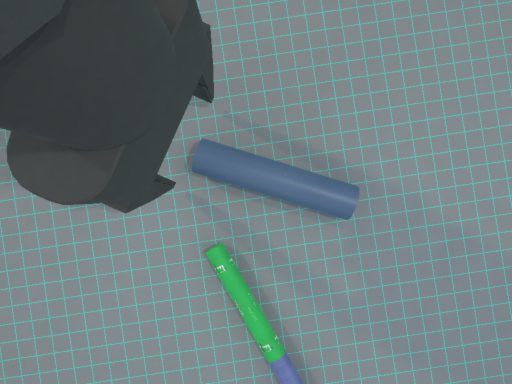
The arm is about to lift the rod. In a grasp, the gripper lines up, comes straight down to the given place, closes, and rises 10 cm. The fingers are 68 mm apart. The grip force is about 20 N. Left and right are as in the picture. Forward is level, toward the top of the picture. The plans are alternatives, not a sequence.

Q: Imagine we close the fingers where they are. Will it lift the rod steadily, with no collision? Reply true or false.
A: false

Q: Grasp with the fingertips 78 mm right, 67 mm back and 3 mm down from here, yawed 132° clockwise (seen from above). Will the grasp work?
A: No

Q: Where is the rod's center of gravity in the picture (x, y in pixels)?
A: (275, 179)

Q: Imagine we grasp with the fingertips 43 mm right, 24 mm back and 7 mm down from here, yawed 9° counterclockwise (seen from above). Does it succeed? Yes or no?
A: Yes

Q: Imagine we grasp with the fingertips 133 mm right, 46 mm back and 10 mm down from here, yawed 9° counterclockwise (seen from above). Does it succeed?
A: Yes

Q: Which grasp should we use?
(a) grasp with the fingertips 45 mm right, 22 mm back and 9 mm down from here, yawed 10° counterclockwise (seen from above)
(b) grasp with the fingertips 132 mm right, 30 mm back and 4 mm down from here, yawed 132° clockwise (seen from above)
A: (a)

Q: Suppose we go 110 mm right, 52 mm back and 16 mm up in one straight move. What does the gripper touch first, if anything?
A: Nothing

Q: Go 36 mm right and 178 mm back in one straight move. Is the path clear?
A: No.

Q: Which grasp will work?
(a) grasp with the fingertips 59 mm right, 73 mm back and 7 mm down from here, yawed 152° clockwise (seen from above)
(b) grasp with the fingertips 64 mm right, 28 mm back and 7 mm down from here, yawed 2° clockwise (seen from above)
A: (b)

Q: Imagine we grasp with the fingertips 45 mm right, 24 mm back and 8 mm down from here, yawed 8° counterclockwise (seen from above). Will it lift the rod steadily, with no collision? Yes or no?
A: Yes
